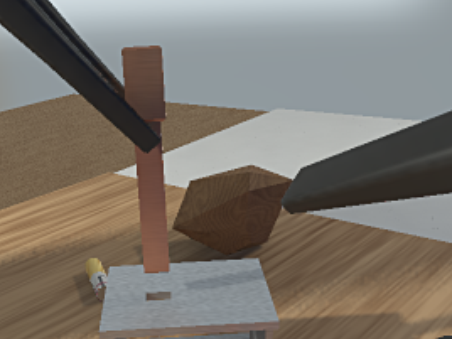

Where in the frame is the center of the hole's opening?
x=158, y=296
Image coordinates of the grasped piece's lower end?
x=157, y=270
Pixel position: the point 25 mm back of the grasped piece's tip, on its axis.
x=153, y=214
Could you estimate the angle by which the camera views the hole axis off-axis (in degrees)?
64
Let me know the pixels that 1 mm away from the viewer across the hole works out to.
1.0
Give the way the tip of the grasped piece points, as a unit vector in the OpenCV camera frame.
[0.05, 0.95, 0.32]
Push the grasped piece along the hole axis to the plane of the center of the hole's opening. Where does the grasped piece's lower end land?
x=158, y=291
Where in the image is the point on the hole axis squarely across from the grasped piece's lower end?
x=157, y=274
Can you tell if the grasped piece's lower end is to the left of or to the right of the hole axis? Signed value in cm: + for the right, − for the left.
0.02
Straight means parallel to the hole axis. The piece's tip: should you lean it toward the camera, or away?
away
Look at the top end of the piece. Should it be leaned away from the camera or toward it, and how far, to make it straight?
Toward the camera, 8 degrees
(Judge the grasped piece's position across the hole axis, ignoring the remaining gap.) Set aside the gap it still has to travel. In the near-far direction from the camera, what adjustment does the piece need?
Move it nearer the camera.
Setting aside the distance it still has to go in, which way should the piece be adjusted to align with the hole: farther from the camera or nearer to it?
Nearer
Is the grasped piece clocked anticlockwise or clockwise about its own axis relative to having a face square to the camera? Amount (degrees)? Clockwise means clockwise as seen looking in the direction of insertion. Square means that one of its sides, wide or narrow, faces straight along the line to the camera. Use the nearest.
Unclear from this view: probably between 18° clockwise and 14° anticlockwise. I'd look again from closer, or from another side.
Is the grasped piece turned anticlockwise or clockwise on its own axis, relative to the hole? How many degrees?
Unclear from this view: probably between 10° clockwise and 22° anticlockwise. A closer look or another angle would help.
